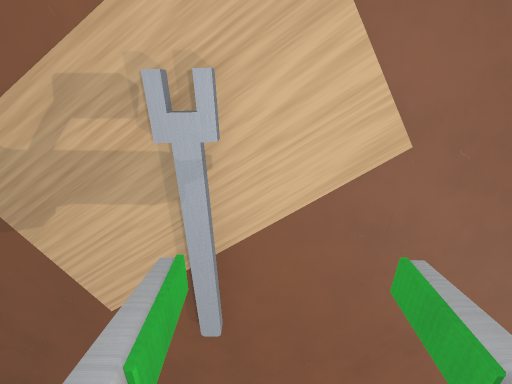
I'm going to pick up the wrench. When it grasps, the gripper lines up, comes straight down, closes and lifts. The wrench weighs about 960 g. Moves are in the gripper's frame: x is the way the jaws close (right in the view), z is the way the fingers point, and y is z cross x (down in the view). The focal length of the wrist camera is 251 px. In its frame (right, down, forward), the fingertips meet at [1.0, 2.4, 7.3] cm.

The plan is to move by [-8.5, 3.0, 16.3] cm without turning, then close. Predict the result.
It swings in the fingers, since they grip too far from its center of mass.
